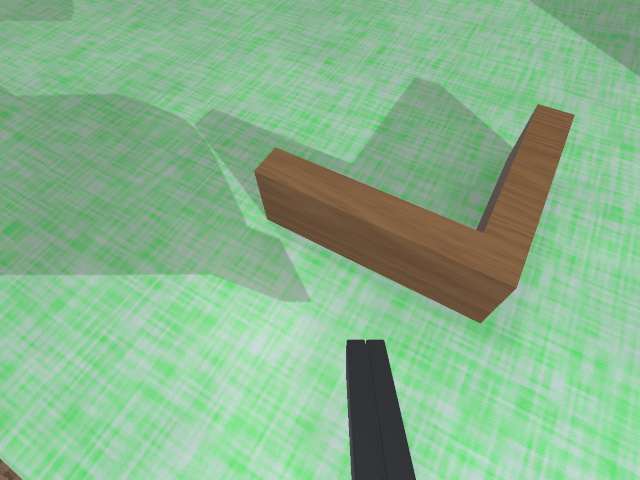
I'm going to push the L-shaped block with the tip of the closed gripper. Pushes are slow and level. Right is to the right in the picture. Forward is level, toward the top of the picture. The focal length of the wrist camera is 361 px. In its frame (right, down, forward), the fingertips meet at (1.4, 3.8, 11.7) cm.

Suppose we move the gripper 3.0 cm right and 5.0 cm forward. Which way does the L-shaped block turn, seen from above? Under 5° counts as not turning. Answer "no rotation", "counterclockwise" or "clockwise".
no rotation

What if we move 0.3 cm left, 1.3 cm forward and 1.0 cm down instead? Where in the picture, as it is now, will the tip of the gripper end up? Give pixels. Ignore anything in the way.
(353, 327)
